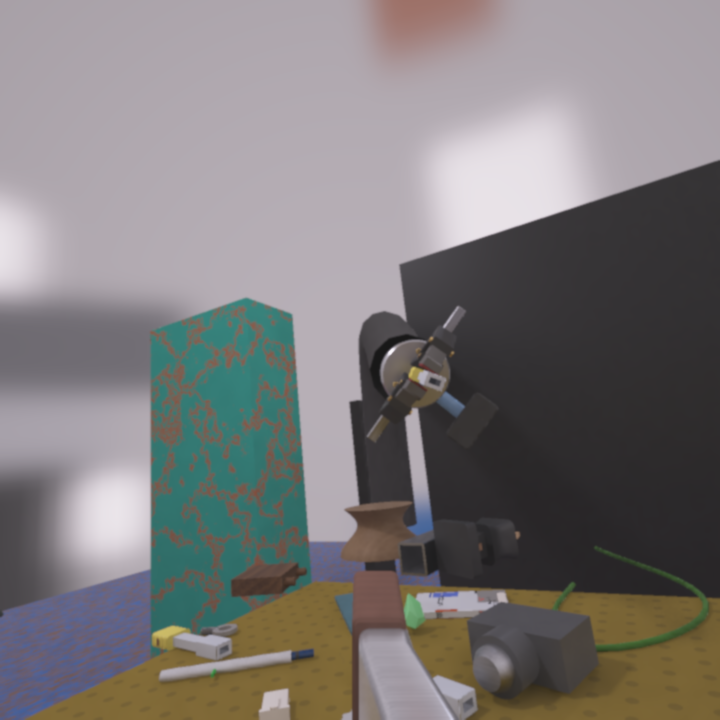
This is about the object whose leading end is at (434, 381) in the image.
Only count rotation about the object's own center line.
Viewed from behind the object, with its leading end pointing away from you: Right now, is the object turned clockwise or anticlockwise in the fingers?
clockwise
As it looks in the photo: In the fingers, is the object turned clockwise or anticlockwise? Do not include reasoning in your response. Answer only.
anticlockwise
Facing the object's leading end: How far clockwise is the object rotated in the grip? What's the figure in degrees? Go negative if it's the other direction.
-15
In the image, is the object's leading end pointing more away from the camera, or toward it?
toward
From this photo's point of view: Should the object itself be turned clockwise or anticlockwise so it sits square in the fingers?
clockwise
